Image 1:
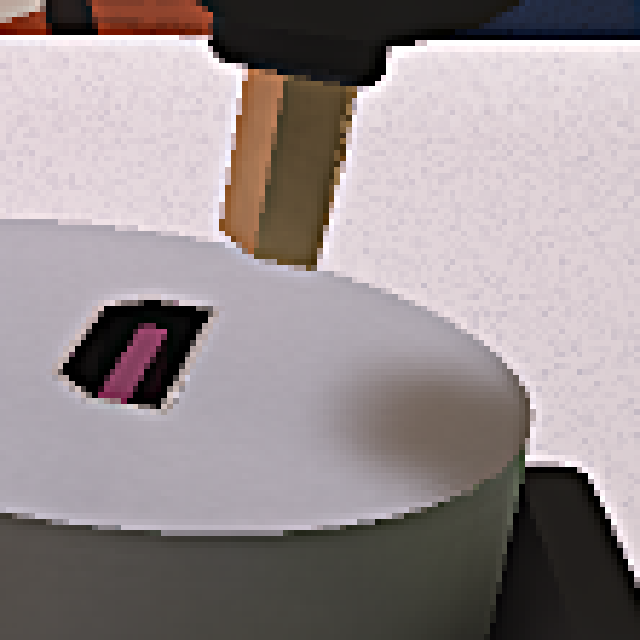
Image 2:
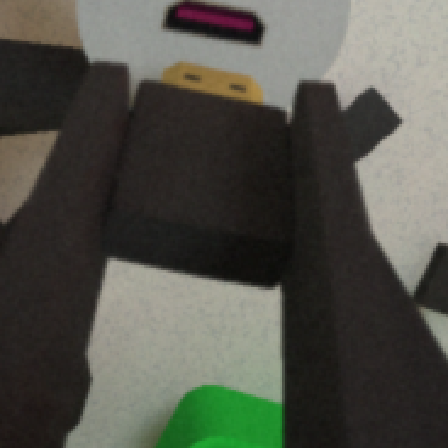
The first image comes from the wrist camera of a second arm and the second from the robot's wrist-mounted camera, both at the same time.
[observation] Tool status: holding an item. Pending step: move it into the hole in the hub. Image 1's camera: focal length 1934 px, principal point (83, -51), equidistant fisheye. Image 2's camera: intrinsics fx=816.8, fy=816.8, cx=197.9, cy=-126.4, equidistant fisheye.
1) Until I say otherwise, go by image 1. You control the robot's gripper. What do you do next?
Swing the item's tail end 7° to the far side, pivoting on its tip. Move the item 5.8 mm left. Then guide it straight in.
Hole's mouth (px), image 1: (135, 347)
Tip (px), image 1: (282, 204)
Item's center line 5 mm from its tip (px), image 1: (300, 101)
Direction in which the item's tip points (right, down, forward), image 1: [-0.13, 0.96, 0.26]
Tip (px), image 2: (212, 82)
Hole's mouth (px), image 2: (215, 21)
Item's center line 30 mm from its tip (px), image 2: (199, 215)
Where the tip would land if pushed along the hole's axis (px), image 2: (208, 57)
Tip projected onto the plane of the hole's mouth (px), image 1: (258, 366)
